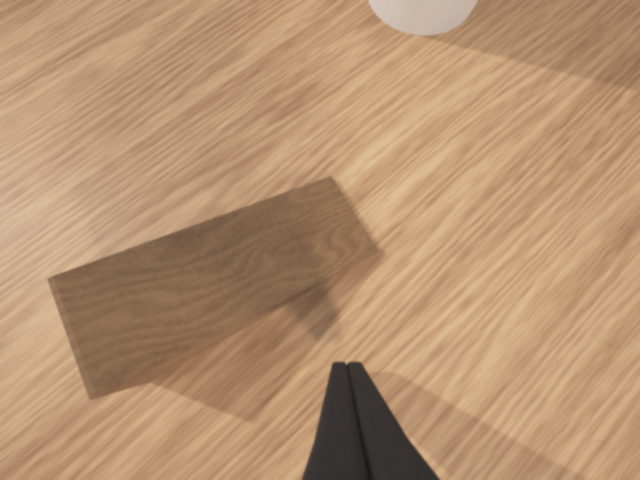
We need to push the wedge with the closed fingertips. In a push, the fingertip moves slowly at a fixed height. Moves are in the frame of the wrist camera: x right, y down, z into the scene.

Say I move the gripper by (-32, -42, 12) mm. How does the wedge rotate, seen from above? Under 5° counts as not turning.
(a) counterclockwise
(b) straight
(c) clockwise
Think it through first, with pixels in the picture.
The push goes from (346, 370) to (265, 256).
In the picture, it goes mostly up.
The center of mass is at (206, 285).
The push's line passes right of the center of mass.
Pushing up, right of the center of mass, turns it counterclockwise.
Answer: a
